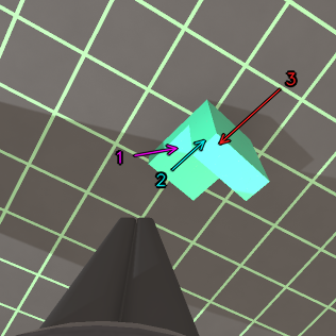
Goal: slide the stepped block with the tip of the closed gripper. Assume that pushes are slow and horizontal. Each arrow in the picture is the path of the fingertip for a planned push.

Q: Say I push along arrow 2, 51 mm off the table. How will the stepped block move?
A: It slides, and turns clockwise by about 30° (seen from above).
